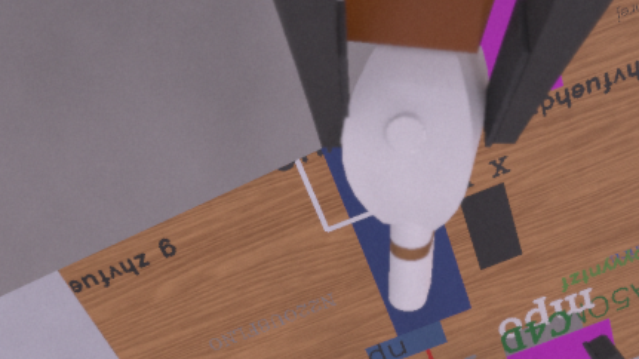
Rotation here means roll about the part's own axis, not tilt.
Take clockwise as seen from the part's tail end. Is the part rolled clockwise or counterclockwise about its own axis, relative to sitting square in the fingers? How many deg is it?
clockwise, 15°

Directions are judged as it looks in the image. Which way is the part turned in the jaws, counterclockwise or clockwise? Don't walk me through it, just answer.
clockwise
